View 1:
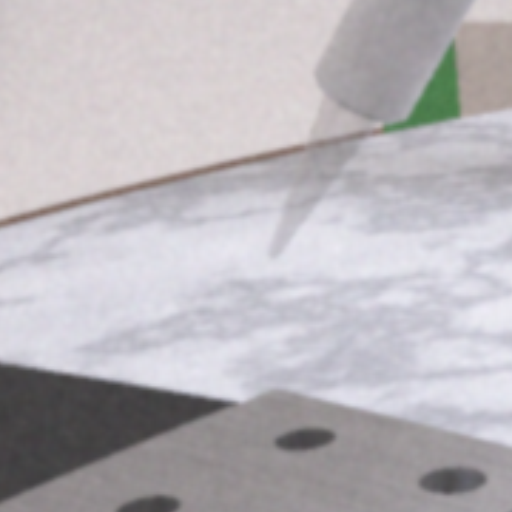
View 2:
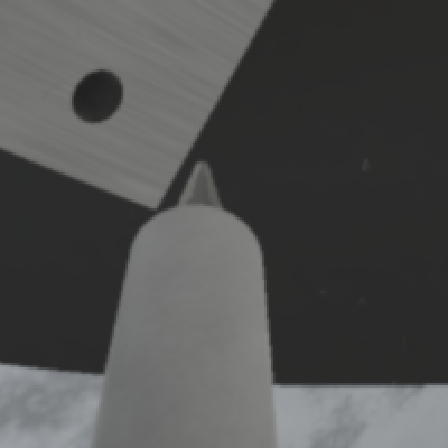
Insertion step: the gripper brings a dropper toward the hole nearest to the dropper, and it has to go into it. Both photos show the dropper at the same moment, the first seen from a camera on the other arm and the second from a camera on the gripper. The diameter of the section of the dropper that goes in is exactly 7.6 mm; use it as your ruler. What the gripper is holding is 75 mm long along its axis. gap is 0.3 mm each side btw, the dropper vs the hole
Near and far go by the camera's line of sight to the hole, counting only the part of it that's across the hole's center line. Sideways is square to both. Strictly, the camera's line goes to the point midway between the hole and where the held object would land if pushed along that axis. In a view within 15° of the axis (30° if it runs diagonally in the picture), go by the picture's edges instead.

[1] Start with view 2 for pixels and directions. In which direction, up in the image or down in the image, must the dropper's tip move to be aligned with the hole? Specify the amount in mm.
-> Down, 0.9 mm
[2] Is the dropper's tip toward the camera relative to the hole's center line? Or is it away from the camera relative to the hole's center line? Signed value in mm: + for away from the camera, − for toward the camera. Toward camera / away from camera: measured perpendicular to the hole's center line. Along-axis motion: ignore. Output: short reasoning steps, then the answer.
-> View 2: tip at (202, 167), hole at (97, 97)
View 1: tip at (272, 255), hole at (305, 439)
Let g be the gap along the axis, d the offset away from view 2's camera, and s the offset downward in view 2
s ≈ -0.9 mm
In view 2 it looks 15.2 mm out along the axis: 0.57 g + 0.82 d = 15.2
In view 1 it looks 23.8 mm out along the axis: 0.94 g + 0.3 d + 0.18 s = 23.8
Solving: g = 25.2 mm, d = 1.0 mm
So: 1.0
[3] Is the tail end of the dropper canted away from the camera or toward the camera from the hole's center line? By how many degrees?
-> Toward, 30°
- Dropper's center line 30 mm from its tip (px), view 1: (381, 55)
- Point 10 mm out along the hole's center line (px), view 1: (296, 368)
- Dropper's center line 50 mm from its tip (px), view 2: (185, 430)
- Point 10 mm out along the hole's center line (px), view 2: (131, 122)
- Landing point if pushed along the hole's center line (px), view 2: (106, 96)
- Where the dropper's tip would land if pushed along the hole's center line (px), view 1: (295, 439)
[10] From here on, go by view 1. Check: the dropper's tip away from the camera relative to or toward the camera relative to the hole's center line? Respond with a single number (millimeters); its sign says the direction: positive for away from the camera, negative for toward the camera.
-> 0.5
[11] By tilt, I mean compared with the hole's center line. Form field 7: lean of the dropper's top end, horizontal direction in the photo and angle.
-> Right, 31°
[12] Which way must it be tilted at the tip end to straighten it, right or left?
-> right
